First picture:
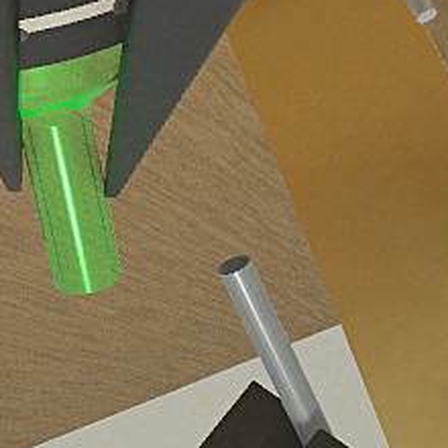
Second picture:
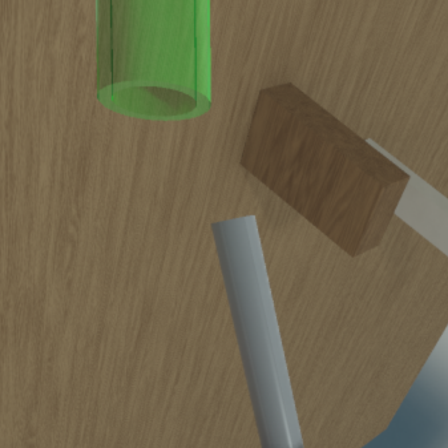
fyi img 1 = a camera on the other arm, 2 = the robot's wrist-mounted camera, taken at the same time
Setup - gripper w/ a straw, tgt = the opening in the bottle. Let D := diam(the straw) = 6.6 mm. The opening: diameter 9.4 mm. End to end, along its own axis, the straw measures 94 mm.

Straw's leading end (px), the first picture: [233, 265]
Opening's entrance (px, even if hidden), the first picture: [88, 276]
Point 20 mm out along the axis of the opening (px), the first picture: [107, 368]
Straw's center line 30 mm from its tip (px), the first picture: [293, 388]
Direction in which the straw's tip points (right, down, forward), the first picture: [-0.45, -0.86, -0.25]
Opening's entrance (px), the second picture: [154, 101]
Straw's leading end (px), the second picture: [232, 219]
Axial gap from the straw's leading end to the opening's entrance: 7 mm
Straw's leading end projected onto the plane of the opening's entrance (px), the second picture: [232, 170]
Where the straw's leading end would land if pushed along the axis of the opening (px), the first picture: [229, 232]

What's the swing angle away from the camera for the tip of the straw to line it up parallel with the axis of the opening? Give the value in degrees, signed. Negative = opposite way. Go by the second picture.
10

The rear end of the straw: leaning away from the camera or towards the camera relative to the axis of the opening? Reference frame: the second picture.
Away

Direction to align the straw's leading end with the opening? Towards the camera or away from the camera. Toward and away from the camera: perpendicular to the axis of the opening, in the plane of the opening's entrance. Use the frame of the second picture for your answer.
Towards

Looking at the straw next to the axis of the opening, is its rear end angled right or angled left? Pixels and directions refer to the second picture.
Right

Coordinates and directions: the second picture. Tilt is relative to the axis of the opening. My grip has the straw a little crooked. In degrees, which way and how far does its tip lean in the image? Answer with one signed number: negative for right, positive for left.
13°
